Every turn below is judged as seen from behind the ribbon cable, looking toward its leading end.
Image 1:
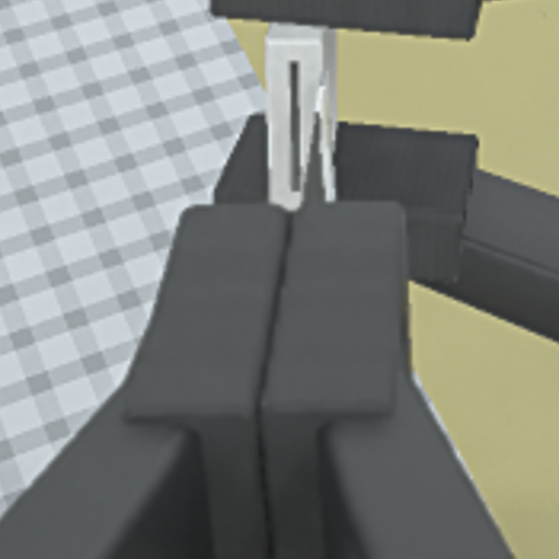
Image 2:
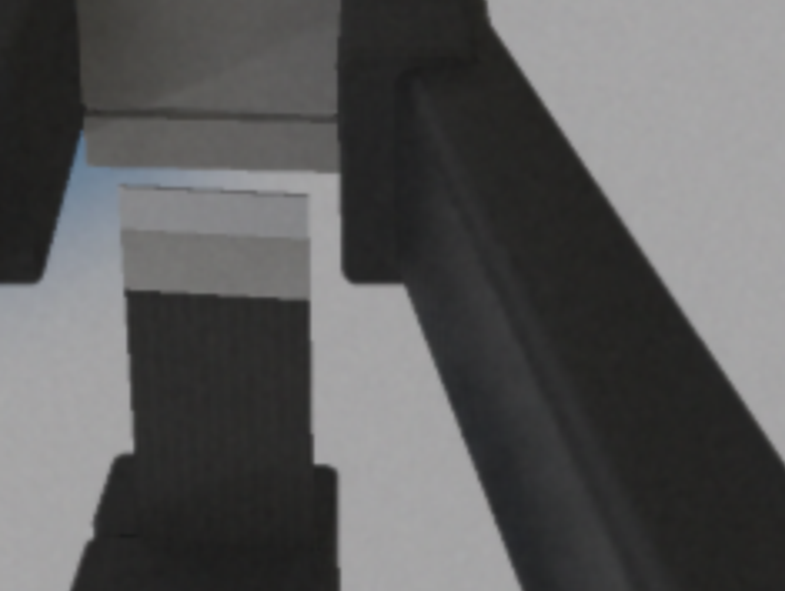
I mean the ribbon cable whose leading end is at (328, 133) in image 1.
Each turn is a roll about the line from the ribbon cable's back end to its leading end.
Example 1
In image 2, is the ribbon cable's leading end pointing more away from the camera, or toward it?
toward
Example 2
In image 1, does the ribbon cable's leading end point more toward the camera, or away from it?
away
